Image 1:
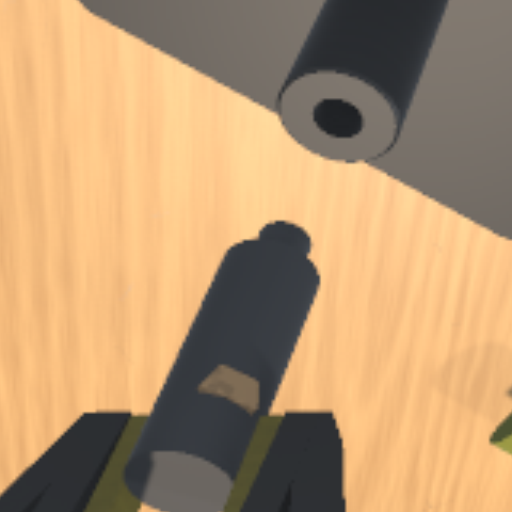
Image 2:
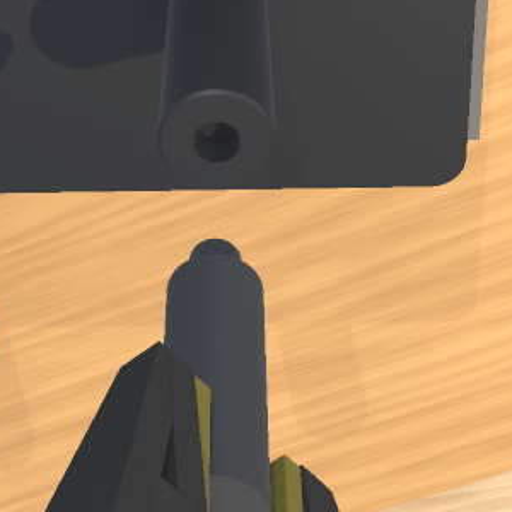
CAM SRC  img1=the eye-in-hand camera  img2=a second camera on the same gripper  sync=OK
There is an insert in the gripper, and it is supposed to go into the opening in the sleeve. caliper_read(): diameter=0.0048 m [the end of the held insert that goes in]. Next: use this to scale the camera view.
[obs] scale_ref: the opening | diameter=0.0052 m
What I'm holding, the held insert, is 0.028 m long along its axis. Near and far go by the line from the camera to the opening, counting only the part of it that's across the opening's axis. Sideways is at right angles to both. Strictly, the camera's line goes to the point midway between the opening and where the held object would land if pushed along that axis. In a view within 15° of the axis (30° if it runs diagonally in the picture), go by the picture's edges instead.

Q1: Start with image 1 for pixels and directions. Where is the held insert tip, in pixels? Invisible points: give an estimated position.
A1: [286, 239]
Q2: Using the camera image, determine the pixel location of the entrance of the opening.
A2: [338, 118]
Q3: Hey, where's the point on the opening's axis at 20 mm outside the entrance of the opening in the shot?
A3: [282, 248]
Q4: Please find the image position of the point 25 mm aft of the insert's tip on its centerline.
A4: [194, 451]
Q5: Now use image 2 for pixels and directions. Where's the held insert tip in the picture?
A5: [215, 258]
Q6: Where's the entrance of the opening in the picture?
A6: [216, 142]
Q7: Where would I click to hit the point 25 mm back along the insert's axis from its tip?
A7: [213, 480]
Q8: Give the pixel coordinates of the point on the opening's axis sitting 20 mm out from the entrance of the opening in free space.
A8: [215, 267]
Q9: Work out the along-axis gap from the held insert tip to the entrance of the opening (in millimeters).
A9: 18.7 mm
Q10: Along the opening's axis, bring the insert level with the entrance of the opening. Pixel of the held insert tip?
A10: [216, 142]
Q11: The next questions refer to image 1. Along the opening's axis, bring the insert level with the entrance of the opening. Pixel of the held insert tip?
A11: [338, 118]
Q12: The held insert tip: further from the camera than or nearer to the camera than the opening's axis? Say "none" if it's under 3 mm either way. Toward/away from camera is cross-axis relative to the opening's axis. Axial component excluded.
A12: none
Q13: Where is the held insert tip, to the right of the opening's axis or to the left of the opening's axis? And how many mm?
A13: 0.0 mm
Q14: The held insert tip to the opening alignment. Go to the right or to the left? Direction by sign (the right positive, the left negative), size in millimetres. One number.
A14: 0.0
